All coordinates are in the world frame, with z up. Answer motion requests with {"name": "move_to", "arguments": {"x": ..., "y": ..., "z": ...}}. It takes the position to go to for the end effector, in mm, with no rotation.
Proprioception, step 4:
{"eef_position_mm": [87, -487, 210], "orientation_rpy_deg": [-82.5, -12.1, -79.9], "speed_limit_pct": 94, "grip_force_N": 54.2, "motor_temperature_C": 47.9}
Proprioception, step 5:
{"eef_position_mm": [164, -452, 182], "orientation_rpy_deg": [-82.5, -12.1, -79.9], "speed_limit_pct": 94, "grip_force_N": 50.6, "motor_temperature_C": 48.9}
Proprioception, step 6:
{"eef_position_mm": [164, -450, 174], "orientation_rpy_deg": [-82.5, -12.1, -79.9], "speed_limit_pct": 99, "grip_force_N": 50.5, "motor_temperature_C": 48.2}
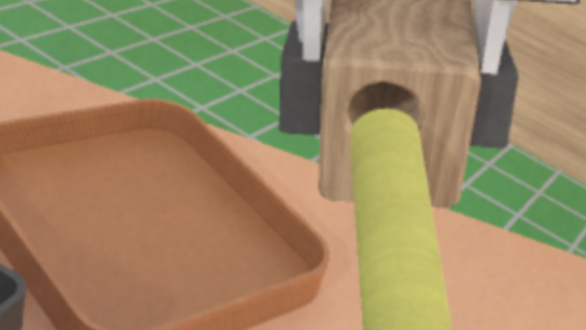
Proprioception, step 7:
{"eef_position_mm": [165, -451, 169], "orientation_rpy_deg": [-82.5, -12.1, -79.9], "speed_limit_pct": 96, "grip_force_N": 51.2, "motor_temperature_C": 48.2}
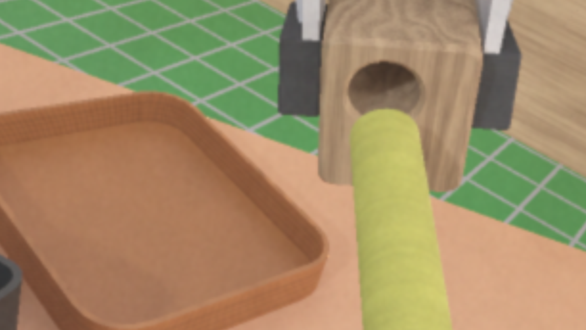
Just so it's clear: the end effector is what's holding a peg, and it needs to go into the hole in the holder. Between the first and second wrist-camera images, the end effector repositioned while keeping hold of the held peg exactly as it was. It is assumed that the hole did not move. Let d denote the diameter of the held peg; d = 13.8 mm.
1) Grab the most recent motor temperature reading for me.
48.2 C

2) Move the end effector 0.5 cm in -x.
{"name": "move_to", "arguments": {"x": 160, "y": -451, "z": 169}}

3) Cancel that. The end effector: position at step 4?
[87, -487, 210]
